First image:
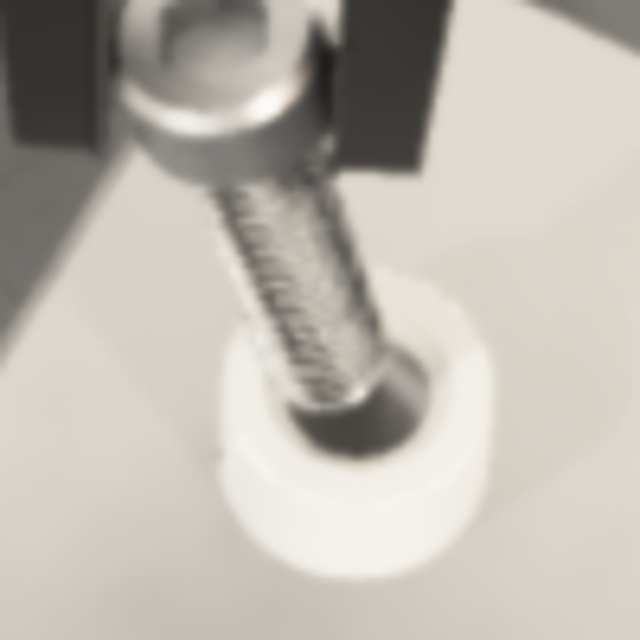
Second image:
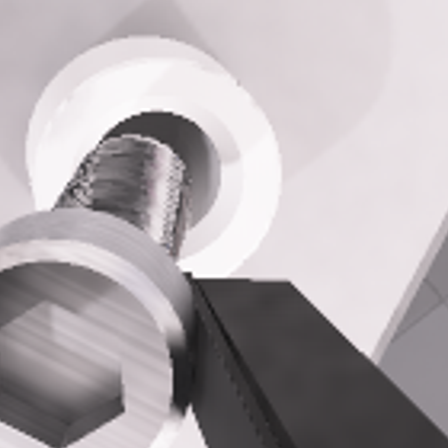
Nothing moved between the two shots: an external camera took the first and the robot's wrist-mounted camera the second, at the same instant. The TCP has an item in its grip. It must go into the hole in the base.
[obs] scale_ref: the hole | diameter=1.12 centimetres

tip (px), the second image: (132, 192)
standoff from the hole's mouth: 4.5 mm
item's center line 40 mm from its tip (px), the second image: (71, 334)
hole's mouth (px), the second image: (157, 180)
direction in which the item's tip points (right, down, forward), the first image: [0.17, 0.52, 0.84]
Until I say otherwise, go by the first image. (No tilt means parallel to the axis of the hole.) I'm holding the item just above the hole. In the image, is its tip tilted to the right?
Yes
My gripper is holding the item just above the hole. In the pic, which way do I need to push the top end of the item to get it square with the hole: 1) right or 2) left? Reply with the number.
1
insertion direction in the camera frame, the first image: [-0.02, 0.52, 0.86]
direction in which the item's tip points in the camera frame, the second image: [0.23, -0.20, 0.95]
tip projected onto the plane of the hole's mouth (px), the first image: (325, 382)
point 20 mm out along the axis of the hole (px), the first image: (367, 259)
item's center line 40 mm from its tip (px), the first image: (233, 89)
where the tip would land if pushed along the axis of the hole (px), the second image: (127, 180)
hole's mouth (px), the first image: (358, 384)
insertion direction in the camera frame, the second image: [0.03, -0.20, 0.98]
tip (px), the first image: (326, 355)
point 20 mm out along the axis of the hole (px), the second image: (189, 239)
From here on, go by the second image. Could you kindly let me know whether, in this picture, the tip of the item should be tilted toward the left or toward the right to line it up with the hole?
The tip should be tilted toward the left.
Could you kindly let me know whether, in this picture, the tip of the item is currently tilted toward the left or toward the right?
The tip is tilted toward the right.
